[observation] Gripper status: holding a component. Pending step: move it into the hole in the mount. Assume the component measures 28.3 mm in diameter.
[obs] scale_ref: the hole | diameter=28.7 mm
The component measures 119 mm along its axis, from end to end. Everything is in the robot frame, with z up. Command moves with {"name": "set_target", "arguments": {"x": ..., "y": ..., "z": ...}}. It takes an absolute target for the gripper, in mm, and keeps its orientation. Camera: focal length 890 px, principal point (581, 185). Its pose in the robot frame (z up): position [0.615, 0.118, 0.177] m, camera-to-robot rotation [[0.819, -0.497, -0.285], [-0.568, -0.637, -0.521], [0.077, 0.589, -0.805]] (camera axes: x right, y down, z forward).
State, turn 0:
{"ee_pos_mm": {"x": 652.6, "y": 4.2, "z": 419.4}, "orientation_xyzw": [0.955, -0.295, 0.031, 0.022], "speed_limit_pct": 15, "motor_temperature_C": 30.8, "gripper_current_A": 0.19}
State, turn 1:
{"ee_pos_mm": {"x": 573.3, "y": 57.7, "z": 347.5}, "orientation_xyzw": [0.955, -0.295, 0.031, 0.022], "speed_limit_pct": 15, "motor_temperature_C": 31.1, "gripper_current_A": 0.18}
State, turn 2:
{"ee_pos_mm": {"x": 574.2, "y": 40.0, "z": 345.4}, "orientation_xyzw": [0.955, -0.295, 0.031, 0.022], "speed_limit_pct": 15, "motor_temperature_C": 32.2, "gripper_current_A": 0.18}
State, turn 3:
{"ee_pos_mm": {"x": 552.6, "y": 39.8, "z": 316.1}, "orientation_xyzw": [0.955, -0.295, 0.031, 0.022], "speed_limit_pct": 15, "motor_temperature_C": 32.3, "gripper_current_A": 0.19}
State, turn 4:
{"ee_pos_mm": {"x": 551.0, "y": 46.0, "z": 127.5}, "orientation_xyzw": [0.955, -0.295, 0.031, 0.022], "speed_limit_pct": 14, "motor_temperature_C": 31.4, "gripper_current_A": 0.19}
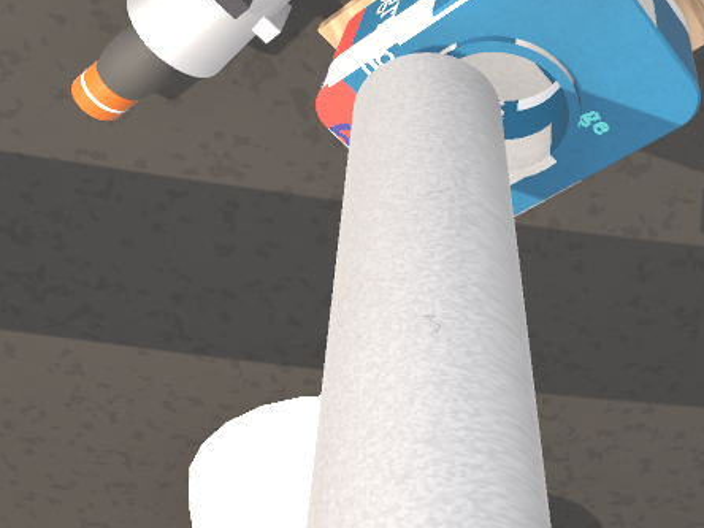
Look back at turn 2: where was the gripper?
{"x": 574.2, "y": 40.0, "z": 345.4}
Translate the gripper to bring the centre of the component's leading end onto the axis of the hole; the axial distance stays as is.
{"name": "set_target", "arguments": {"x": 560.6, "y": 36.9, "z": 128.3}}
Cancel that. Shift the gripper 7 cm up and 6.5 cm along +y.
{"name": "set_target", "arguments": {"x": 551.0, "y": 111.0, "z": 197.5}}
